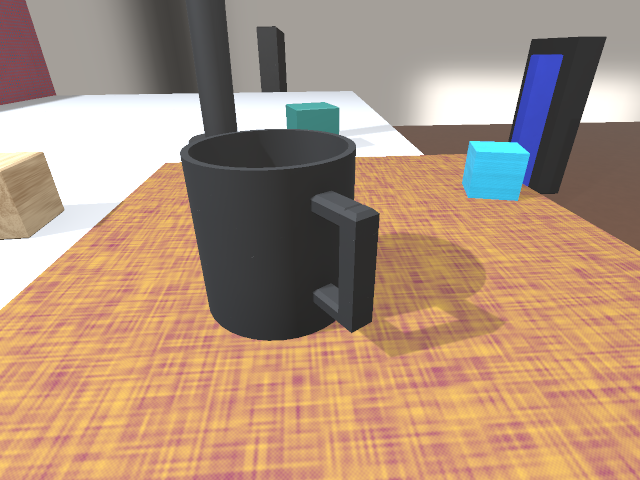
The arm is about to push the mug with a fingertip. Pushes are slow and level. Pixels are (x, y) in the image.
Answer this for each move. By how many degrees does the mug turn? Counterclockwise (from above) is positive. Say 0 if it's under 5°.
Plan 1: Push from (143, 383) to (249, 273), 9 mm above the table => -48
